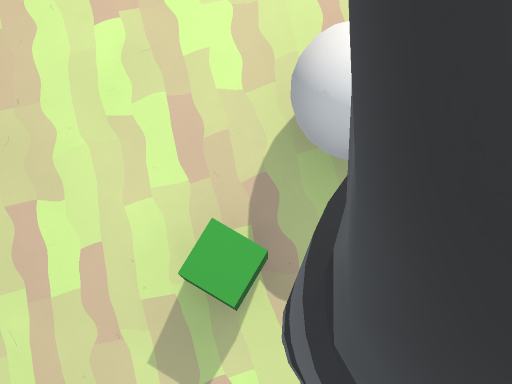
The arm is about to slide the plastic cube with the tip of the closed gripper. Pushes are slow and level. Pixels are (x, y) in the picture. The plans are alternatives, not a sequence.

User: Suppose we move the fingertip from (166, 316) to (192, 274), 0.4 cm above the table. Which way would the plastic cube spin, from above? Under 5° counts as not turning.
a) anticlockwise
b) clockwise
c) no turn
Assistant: b

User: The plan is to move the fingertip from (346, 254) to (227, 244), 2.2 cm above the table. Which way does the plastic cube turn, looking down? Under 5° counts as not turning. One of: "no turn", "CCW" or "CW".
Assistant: CCW

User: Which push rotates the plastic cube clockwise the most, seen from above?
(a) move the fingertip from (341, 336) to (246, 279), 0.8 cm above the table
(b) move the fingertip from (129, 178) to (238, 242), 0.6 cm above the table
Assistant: (b)

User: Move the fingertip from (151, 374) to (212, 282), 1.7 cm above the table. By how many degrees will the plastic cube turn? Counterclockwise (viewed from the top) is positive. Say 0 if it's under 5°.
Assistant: 0

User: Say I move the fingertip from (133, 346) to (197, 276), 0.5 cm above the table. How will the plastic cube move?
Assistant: It slides, and turns clockwise by about 10° (seen from above).

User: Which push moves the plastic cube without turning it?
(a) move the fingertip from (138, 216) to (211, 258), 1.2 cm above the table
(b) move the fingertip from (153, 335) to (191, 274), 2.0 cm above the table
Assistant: (a)
